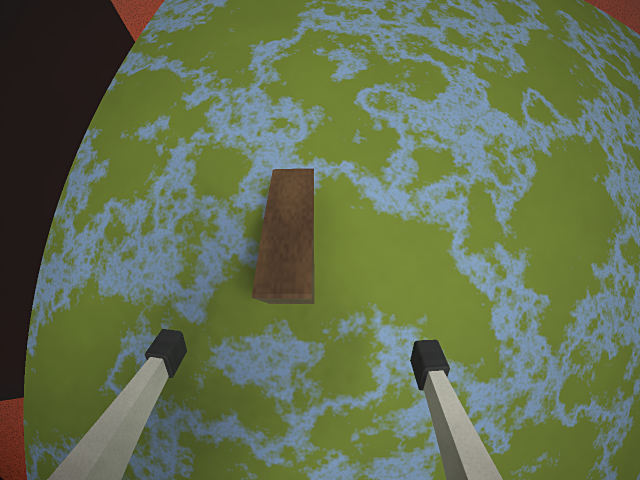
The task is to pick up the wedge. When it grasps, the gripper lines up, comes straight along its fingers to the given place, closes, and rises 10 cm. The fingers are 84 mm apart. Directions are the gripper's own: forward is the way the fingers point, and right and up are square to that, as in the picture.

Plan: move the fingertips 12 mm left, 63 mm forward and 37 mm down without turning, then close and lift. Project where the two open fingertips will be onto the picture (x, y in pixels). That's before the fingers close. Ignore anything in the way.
(217, 324) and (358, 330)

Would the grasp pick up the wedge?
No.
